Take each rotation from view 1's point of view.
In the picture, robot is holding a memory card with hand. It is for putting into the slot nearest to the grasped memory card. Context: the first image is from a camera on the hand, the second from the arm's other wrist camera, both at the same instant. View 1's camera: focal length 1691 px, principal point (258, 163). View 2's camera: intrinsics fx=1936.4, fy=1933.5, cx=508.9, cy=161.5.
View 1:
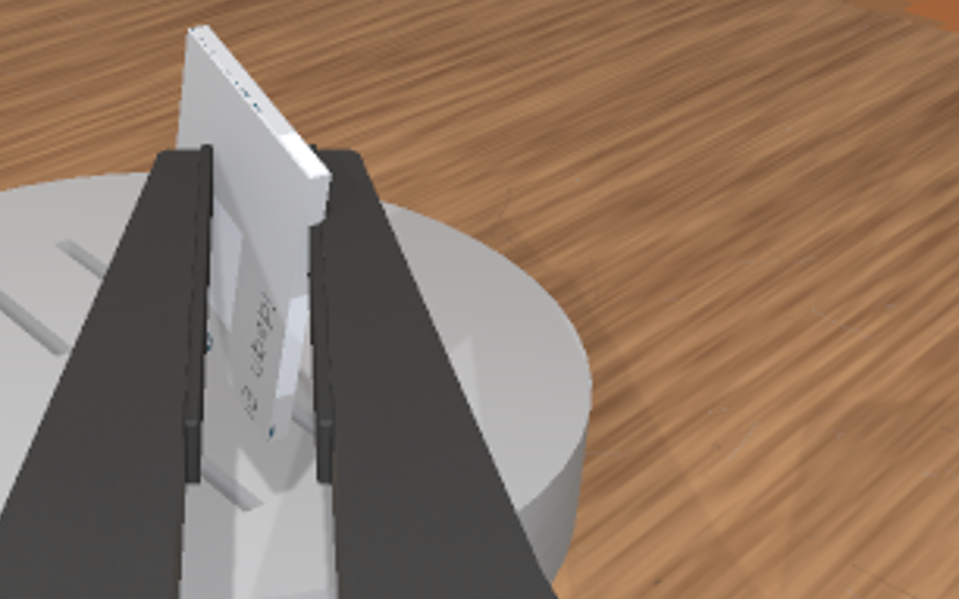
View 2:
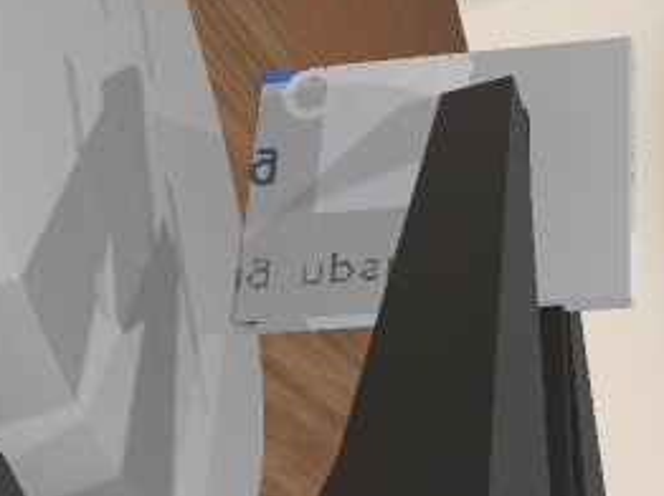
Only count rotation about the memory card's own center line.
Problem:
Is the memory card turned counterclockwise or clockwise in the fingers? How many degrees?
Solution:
27° counterclockwise

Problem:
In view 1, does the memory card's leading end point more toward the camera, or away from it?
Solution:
Away
